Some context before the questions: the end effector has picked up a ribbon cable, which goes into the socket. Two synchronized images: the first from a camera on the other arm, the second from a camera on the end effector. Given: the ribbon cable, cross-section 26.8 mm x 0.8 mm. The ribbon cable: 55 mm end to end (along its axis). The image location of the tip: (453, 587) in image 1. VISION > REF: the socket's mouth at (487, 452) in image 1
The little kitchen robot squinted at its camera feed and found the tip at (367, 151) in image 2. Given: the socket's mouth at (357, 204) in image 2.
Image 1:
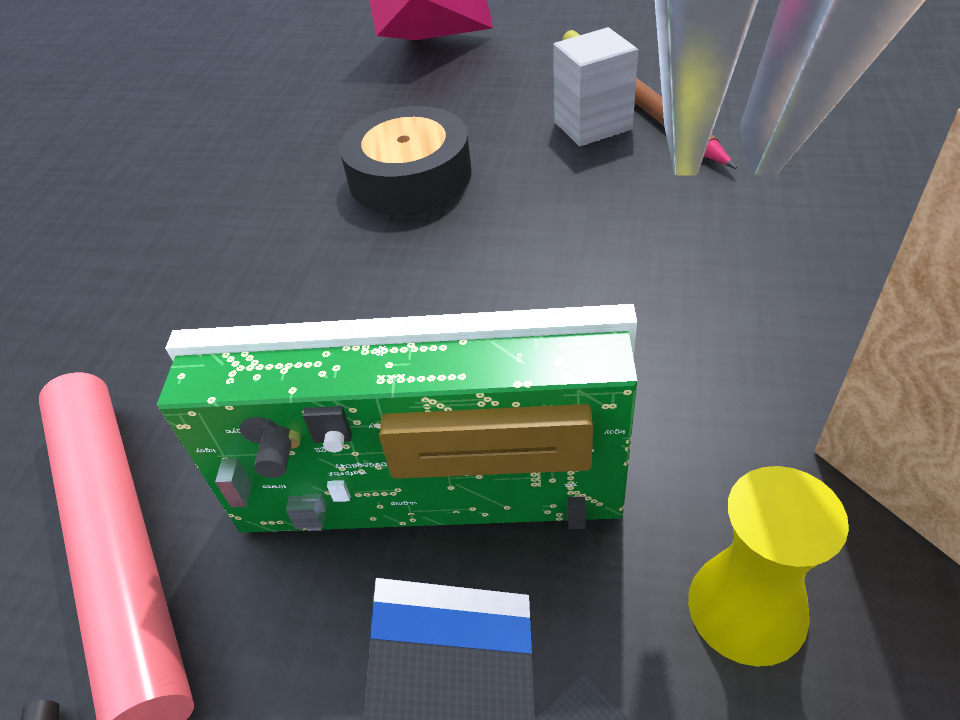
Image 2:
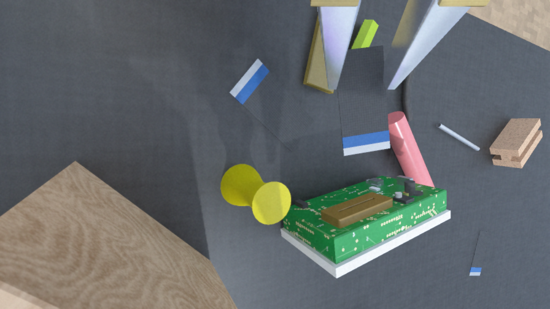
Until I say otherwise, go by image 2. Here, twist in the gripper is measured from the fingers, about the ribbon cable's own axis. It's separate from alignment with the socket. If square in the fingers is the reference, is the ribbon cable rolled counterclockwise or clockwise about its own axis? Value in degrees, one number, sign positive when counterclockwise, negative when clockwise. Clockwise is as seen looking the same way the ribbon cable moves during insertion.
8

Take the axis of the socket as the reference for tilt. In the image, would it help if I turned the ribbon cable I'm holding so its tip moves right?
No

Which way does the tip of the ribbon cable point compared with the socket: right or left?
Right

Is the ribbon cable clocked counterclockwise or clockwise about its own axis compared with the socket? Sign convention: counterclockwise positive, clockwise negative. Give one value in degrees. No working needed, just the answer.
-21

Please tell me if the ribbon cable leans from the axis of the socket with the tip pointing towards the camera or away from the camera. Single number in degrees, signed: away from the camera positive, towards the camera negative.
-1
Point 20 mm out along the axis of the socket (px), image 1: (487, 542)
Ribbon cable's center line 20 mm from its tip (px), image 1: (451, 713)
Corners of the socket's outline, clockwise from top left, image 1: (419, 453), (556, 447), (556, 451), (420, 457)
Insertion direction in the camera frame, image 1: [0.01, -0.74, 0.67]
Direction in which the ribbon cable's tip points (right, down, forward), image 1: [-0.01, -0.76, 0.65]
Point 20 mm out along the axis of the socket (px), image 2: (355, 170)
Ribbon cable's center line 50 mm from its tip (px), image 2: (359, 57)
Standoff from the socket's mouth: 30.4 mm
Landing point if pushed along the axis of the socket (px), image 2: (369, 203)
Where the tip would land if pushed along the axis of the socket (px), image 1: (458, 442)
